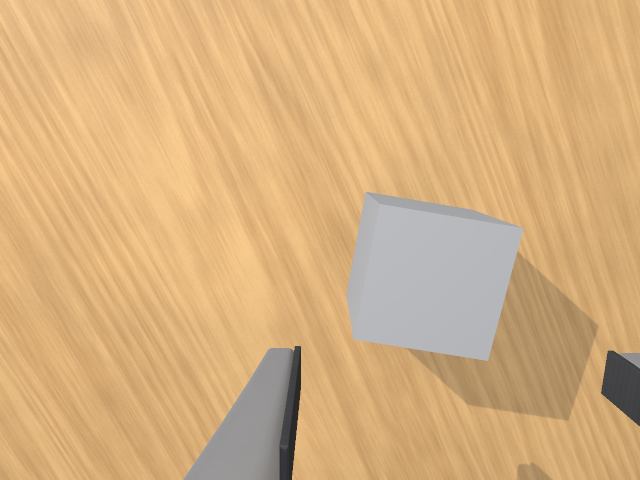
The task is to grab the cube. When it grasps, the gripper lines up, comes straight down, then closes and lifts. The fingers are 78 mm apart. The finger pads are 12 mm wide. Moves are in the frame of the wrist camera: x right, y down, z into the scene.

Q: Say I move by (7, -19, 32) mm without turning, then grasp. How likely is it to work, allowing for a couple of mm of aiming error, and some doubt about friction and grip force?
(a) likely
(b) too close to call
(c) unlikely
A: c

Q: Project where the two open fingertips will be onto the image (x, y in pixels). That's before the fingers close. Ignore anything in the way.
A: (325, 280) and (558, 283)

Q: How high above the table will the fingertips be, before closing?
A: 53 mm

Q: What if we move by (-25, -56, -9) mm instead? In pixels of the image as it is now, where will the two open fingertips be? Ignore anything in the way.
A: (192, 141) and (522, 145)

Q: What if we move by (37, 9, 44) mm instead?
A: (408, 354) and (623, 357)

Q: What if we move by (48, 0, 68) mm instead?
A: (421, 318) and (607, 320)

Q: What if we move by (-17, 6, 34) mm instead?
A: (254, 355) and (484, 358)
